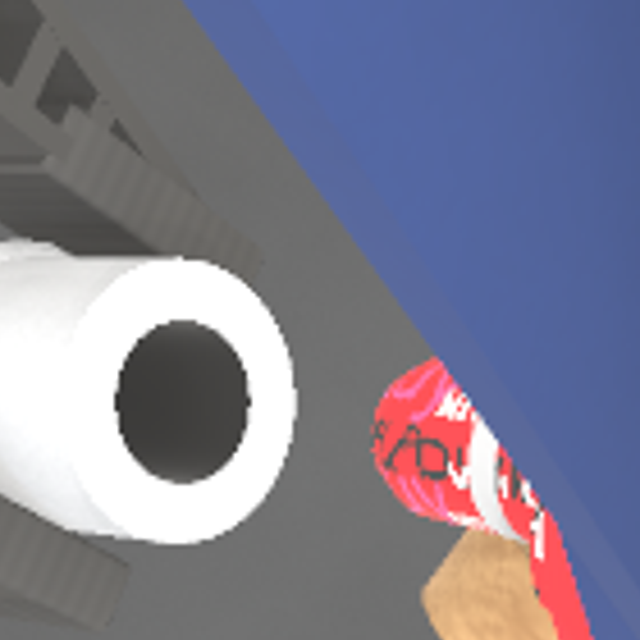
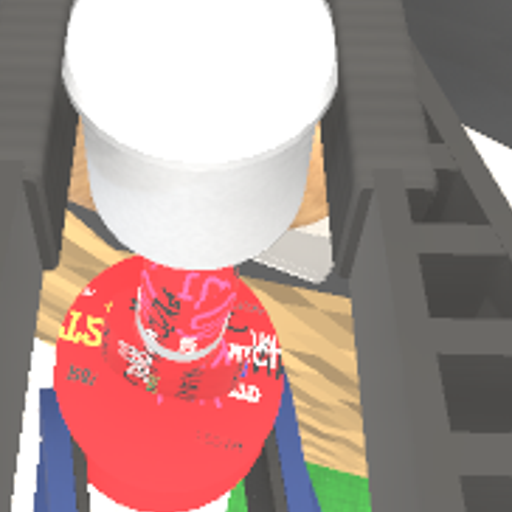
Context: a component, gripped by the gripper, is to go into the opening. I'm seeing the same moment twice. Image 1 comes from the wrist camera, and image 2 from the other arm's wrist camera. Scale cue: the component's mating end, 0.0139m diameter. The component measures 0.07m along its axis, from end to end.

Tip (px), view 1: (422, 431)
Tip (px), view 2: (193, 262)
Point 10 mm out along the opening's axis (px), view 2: (196, 209)
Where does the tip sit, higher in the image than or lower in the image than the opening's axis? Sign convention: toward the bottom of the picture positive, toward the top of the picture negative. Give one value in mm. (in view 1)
1
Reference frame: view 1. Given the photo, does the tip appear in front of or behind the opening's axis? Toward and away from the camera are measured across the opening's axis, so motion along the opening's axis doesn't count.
Behind
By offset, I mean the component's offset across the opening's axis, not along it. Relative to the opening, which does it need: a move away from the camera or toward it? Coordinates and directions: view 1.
toward
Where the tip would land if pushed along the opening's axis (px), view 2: (196, 150)
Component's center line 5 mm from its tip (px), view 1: (463, 440)
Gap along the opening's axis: 28 mm
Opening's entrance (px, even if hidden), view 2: (197, 165)
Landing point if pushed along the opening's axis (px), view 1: (200, 414)
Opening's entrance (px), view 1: (185, 402)
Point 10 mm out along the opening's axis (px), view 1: (260, 407)
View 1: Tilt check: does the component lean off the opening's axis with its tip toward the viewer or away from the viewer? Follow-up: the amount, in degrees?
Away, 2.8°
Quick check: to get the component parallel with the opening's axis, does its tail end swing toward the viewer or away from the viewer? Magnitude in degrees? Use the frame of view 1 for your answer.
Away, 2.8°
